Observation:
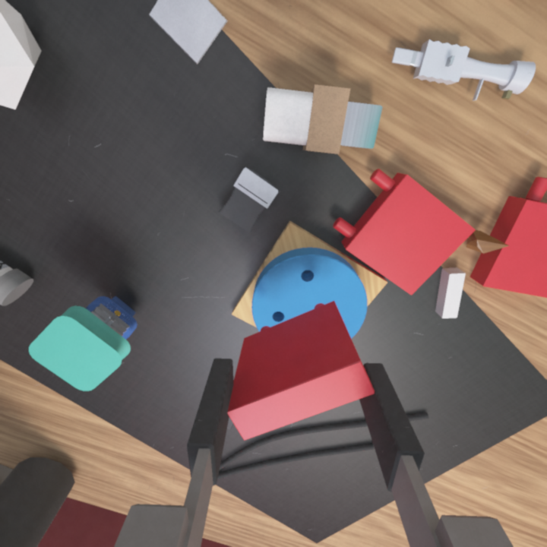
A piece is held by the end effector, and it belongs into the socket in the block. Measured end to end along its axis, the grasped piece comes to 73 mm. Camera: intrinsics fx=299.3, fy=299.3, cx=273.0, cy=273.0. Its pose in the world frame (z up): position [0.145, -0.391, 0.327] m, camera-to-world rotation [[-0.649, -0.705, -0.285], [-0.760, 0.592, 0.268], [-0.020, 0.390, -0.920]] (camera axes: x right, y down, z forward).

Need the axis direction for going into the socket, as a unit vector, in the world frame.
[0.00, 0.00, -1.00]

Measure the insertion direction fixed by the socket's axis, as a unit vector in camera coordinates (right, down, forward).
[0.02, -0.39, 0.92]

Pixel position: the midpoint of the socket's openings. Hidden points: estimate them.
(292, 296)

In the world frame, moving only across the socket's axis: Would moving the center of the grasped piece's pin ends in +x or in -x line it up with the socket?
+x

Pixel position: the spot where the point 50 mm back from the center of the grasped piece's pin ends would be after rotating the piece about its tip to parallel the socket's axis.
(297, 376)

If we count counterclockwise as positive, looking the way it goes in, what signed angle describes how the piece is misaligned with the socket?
-33.3°

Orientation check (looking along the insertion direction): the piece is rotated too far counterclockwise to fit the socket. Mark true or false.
False

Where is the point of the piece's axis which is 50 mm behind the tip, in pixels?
(296, 367)

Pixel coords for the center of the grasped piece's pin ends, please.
(292, 320)

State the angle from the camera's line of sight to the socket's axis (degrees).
27.5°

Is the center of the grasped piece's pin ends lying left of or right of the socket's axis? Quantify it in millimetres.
Left, 0.9 mm

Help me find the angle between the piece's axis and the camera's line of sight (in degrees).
25.9°

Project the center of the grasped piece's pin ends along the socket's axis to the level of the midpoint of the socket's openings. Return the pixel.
(291, 303)

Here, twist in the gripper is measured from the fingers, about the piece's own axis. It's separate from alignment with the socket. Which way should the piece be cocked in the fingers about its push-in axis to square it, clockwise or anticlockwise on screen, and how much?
clockwise, 26.7°

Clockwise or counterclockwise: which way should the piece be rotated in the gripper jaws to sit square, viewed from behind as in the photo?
Clockwise

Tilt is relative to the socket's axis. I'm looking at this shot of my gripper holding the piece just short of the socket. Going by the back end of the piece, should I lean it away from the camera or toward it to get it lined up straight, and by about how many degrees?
Away from the camera, 6.0°

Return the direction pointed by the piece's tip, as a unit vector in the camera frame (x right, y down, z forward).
[0.03, -0.29, 0.96]

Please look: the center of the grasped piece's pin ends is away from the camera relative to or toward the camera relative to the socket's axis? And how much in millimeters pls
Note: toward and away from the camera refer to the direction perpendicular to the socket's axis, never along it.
Away, 5.1 mm

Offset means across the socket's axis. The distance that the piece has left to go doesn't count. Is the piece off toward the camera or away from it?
away
